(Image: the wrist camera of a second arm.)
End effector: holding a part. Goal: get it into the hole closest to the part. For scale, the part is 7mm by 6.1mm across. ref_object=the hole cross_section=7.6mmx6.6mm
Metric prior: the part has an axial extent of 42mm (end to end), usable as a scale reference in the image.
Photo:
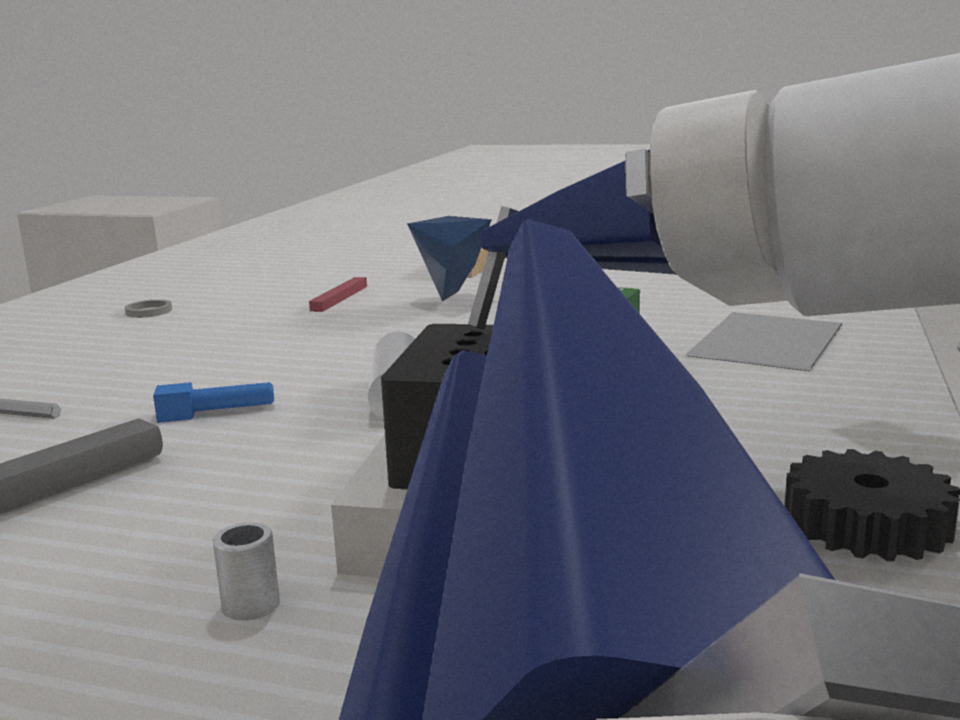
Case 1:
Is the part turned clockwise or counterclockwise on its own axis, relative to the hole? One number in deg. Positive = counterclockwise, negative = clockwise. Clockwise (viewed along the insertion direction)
-20
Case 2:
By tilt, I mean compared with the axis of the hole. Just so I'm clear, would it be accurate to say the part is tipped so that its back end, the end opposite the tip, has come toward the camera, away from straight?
No
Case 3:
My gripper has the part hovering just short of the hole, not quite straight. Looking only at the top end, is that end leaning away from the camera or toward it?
Away from the camera.
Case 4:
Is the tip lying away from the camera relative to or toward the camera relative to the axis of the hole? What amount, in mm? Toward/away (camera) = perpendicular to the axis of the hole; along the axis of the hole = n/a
Toward, 3 mm
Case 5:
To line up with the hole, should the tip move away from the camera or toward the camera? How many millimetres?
Away, 3 mm
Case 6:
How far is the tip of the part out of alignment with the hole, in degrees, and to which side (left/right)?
18 degrees, left
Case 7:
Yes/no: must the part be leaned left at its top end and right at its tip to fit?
yes
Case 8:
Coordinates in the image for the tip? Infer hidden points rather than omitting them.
(475, 327)
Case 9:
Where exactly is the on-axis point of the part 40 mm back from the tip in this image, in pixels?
(508, 213)
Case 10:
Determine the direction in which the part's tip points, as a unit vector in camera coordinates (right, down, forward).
[-0.27, 0.96, 0.05]
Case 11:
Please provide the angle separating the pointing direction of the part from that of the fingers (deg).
71°
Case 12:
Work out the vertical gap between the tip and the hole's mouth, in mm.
3 mm
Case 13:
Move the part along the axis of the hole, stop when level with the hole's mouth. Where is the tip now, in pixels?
(476, 336)
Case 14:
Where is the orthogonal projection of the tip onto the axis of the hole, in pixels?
(473, 324)
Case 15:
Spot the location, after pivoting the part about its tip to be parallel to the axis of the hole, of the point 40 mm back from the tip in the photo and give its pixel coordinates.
(471, 210)
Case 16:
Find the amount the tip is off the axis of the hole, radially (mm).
4 mm
